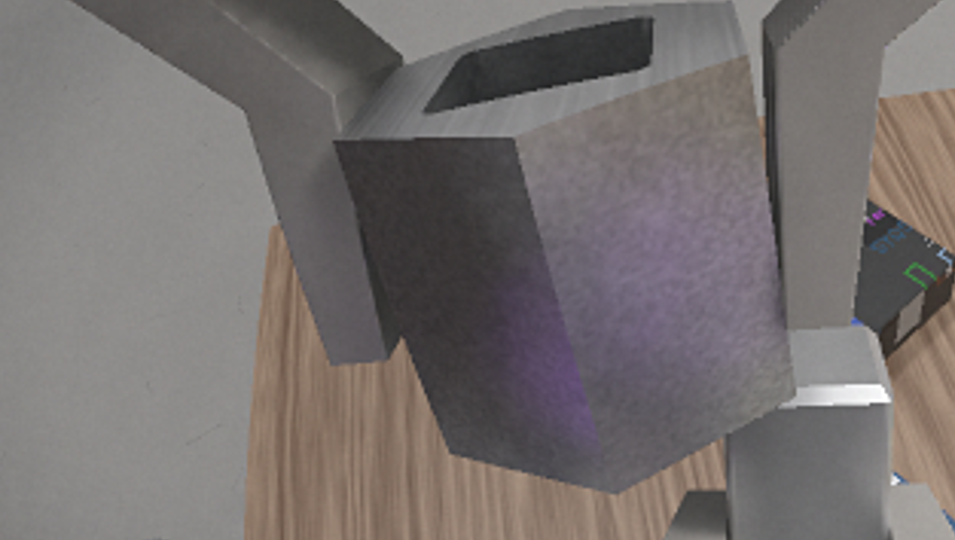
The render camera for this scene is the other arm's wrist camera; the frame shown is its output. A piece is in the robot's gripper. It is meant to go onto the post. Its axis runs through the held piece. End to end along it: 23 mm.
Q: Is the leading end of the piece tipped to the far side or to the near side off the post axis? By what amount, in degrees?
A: 8 degrees to the far side

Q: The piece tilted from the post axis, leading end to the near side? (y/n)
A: no

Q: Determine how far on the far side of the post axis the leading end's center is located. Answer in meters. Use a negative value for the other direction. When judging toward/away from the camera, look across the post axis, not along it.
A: -0.005

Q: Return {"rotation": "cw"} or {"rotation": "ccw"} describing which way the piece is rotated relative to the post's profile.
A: {"rotation": "ccw"}

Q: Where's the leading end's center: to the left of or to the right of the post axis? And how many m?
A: 0.013 m left

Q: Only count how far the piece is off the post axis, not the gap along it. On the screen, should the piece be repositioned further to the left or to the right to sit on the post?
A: It should be repositioned further to the right.

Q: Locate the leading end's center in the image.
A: [621, 371]

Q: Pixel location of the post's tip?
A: [803, 355]

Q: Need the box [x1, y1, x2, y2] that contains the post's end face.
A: [732, 324, 880, 390]

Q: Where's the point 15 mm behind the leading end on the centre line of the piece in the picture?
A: [573, 178]

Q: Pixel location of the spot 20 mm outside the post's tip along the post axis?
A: [796, 96]

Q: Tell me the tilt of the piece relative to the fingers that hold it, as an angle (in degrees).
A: 9

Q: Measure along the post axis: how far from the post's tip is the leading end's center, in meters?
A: 0.002 m

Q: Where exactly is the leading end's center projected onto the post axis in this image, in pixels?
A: [802, 328]

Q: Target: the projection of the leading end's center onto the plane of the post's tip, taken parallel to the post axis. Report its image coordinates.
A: [625, 399]

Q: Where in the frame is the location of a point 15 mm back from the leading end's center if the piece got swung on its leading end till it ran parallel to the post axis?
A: [599, 164]
